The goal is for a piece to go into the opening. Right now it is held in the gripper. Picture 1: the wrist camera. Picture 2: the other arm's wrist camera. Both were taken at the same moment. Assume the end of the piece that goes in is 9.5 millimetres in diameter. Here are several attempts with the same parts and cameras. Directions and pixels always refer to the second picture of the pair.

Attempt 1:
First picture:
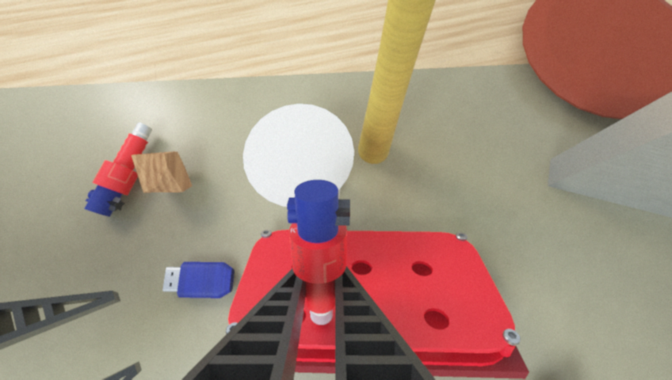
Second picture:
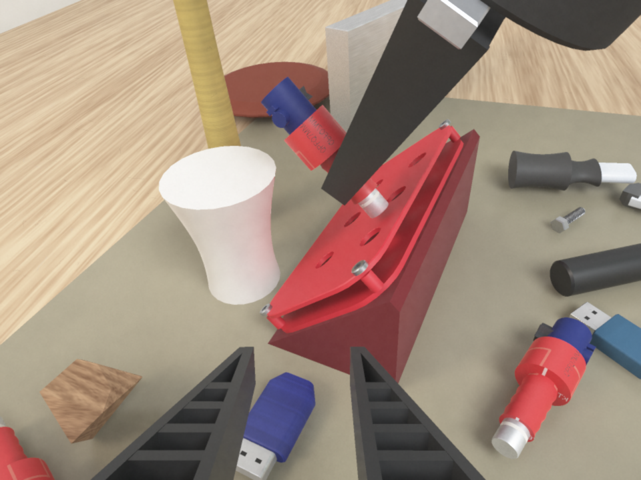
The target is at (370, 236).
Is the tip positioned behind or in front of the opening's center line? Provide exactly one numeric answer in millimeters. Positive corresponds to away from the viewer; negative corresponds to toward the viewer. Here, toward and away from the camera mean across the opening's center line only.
8.0
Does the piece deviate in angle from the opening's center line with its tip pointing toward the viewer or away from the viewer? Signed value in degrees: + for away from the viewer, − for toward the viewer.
0
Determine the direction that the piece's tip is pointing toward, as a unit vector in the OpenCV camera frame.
[0.66, 0.72, 0.22]

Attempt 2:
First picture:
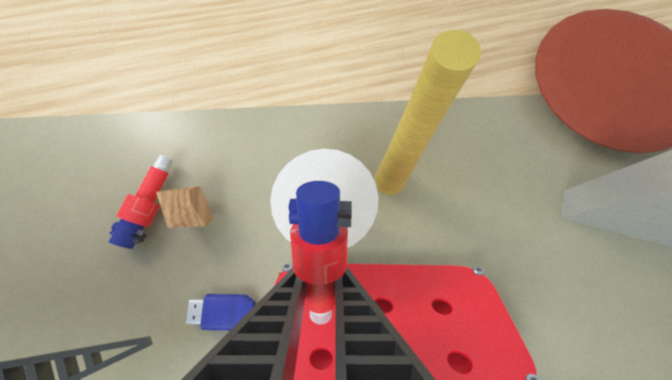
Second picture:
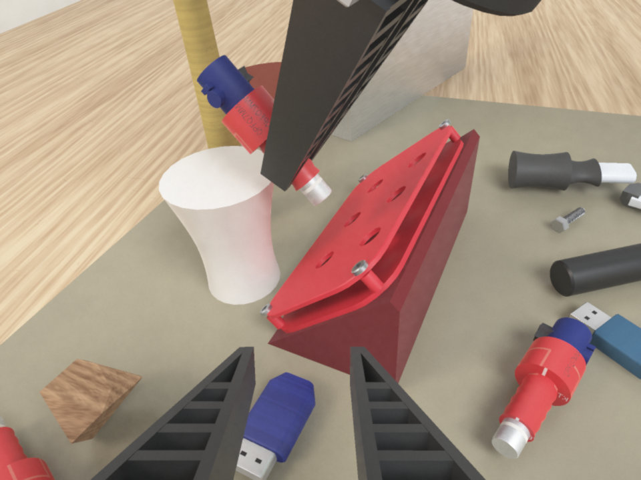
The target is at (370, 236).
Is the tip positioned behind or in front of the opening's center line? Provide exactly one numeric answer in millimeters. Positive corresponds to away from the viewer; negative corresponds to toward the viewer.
3.8
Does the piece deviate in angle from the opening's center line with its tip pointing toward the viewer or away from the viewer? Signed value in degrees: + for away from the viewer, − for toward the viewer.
0
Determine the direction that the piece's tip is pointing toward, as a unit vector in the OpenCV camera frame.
[0.65, 0.73, 0.22]

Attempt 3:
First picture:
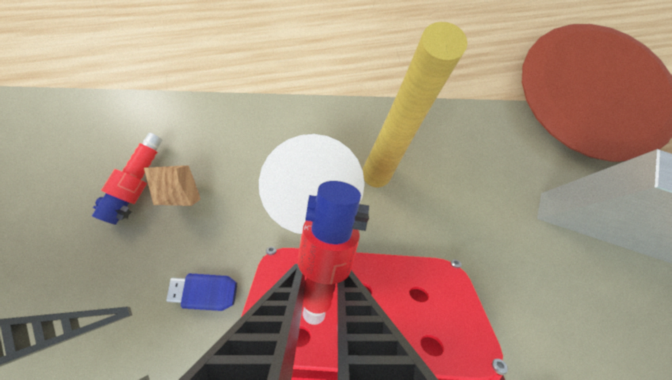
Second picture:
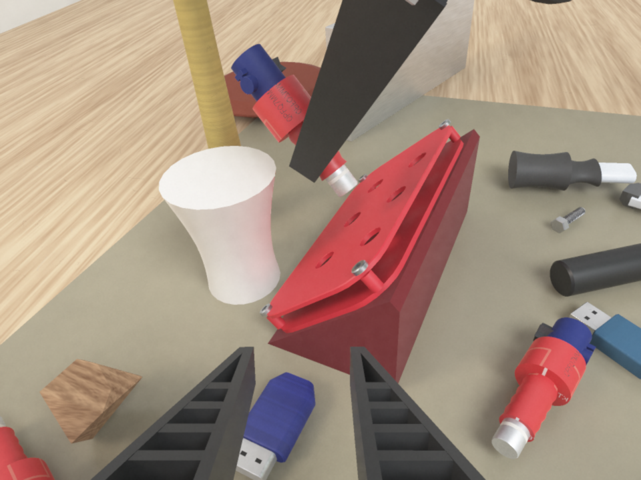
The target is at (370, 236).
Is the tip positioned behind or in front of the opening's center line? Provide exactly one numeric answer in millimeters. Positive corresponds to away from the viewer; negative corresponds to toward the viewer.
3.4
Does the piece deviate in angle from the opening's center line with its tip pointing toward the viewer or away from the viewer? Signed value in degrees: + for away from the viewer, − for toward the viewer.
-4
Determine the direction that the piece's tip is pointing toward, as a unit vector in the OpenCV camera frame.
[0.62, 0.77, 0.15]
